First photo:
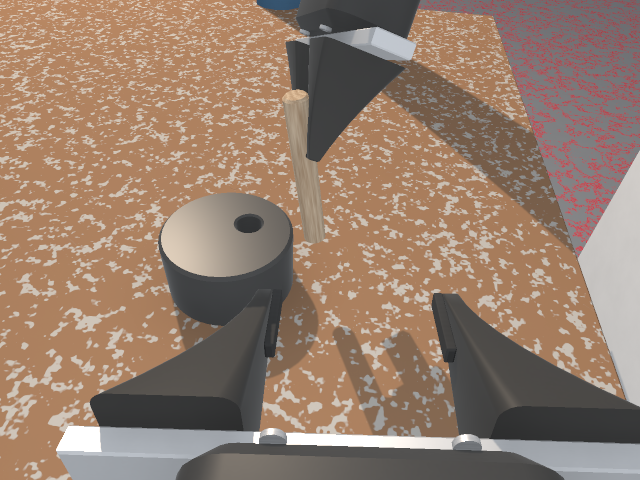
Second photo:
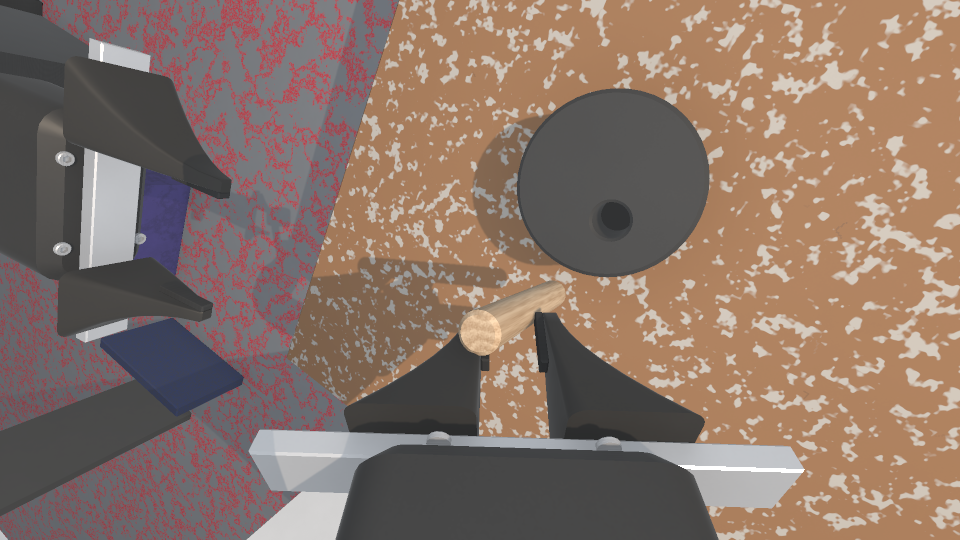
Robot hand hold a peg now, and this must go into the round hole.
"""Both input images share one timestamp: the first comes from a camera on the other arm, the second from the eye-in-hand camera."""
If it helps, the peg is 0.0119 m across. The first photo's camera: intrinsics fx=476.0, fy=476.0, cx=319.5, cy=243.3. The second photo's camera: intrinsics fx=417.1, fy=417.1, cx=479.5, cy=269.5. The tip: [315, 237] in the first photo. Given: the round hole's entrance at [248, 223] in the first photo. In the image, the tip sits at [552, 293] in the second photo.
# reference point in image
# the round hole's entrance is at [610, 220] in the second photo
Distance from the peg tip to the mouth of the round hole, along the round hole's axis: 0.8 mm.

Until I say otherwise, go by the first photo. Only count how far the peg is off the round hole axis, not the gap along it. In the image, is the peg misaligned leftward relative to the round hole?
No
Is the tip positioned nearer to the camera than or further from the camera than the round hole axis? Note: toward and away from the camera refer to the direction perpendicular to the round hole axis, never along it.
Nearer
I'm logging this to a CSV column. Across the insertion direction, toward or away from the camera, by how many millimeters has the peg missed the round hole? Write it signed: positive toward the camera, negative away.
14.2
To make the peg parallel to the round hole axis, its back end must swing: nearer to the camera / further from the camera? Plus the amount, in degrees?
1° further
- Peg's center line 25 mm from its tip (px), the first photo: [310, 203]
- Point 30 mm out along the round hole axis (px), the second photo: [600, 228]
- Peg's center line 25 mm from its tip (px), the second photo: [538, 301]
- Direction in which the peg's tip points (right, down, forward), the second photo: [0.38, -0.07, 0.92]
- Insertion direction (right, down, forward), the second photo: [0.39, -0.20, 0.90]
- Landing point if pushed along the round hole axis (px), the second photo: [553, 293]
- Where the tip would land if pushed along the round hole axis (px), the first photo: [314, 238]
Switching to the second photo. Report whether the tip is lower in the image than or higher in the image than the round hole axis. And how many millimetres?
33.1 mm lower
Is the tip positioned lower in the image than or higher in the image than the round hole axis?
Lower
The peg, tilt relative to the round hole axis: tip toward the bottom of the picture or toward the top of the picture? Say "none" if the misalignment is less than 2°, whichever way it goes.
Down
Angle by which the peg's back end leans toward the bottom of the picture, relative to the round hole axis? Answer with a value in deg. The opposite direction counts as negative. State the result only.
-8
